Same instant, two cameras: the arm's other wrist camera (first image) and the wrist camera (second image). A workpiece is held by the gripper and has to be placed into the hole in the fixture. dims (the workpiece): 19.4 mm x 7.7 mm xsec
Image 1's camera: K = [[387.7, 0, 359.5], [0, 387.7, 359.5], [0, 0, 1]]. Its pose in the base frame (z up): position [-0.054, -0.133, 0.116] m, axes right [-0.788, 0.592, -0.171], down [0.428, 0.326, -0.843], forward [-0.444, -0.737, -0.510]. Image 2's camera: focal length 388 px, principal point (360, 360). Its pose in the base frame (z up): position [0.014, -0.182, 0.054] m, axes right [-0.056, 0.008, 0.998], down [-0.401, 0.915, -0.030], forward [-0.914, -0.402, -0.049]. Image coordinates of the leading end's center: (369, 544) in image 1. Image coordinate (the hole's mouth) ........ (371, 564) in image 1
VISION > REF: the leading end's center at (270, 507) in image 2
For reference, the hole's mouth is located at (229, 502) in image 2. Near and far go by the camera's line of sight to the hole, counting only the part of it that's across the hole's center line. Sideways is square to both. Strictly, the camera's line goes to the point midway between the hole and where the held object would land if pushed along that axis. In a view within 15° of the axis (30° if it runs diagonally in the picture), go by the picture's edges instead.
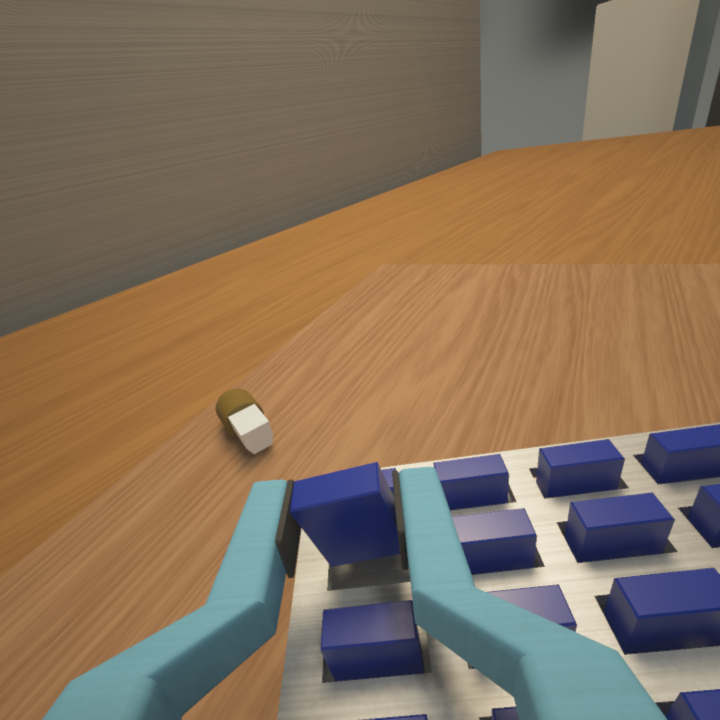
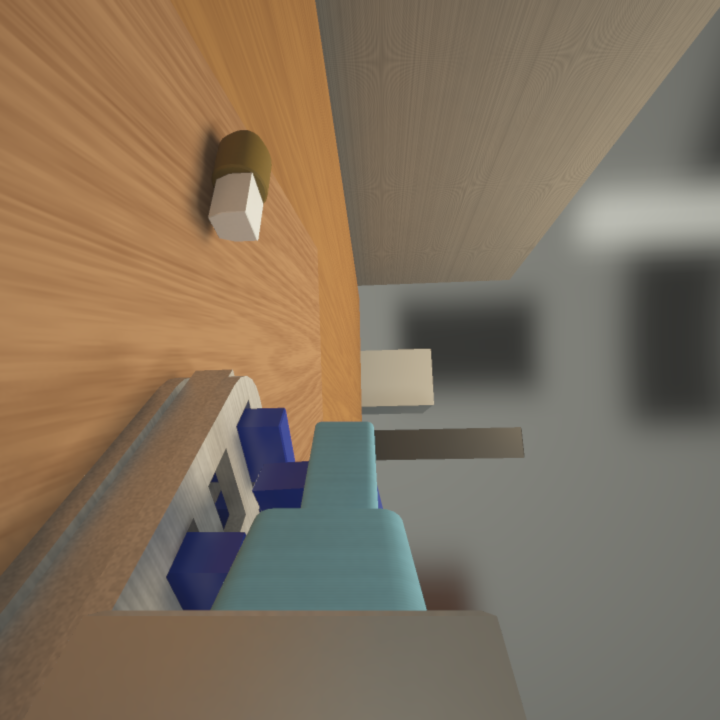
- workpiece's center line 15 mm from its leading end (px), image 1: (349, 511)
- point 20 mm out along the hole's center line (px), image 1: (358, 514)
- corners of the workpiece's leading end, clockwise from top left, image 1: (334, 538), (404, 524), (407, 551), (333, 565)
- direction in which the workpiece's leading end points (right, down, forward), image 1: [0.31, 0.77, 0.56]
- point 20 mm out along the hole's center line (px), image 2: (315, 501)
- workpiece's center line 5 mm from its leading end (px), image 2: (290, 506)
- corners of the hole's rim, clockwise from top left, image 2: (226, 447), (246, 514), (232, 555), (208, 486)
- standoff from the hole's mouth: 9.6 mm
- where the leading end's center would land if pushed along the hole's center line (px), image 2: (229, 507)
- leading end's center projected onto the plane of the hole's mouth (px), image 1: (375, 567)
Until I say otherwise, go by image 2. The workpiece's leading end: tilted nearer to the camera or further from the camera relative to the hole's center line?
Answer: further
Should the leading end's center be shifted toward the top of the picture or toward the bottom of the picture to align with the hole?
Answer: up
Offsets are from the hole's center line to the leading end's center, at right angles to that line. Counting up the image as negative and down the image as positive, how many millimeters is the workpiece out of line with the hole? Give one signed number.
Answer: +1.3 mm
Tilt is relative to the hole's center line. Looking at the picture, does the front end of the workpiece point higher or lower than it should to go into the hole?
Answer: lower
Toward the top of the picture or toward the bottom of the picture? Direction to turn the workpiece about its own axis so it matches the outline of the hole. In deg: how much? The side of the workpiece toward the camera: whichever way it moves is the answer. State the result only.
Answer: down, 1°
